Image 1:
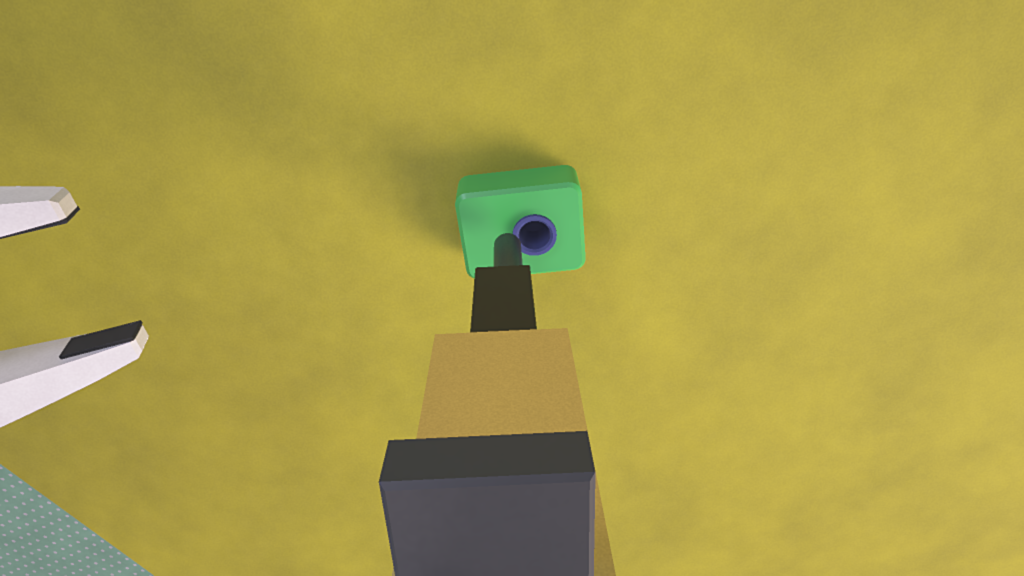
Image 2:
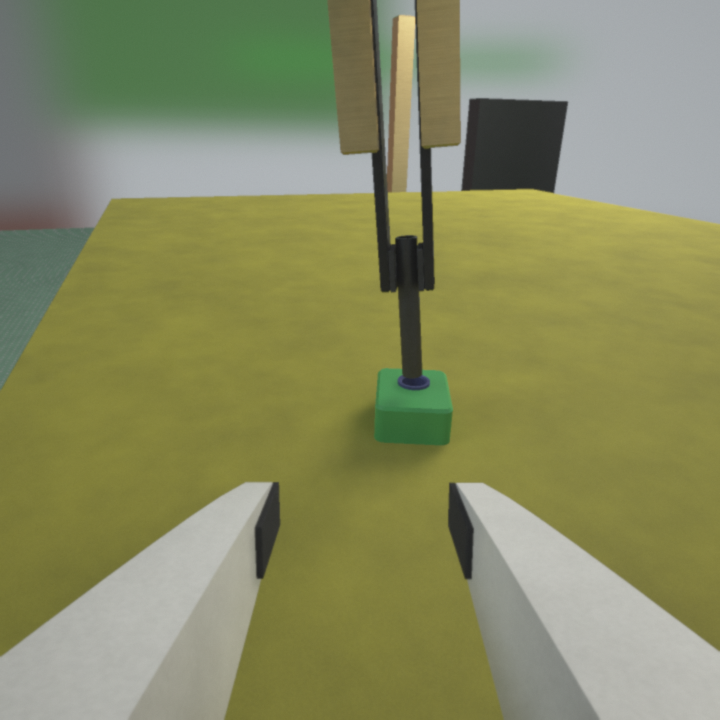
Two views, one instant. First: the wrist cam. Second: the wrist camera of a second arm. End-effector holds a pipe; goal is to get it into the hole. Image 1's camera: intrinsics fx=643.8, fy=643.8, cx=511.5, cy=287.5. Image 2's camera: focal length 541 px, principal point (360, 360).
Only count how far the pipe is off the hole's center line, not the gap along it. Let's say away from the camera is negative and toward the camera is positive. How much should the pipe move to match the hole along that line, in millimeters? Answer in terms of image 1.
-0.8 mm

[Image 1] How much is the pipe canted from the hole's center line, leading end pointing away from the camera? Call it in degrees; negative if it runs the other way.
6

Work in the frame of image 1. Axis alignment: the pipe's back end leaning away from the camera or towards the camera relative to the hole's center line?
towards

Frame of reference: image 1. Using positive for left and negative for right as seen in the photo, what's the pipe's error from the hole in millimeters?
+9.6 mm

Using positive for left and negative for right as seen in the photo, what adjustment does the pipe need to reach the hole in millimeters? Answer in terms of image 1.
-9.6 mm

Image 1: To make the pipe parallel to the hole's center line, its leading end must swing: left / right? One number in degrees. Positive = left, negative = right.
-1
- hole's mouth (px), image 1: (534, 236)
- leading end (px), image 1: (507, 245)
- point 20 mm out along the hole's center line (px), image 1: (537, 264)
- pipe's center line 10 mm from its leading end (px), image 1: (507, 257)
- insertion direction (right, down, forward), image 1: [-0.01, -0.52, 0.85]
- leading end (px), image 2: (412, 374)
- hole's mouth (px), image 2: (413, 380)
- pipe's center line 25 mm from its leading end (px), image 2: (410, 322)
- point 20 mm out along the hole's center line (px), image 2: (416, 341)
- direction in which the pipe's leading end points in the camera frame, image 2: [0.08, 0.92, 0.37]
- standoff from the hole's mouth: 7.6 mm
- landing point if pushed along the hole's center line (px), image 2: (411, 389)
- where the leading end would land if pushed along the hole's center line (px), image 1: (507, 235)
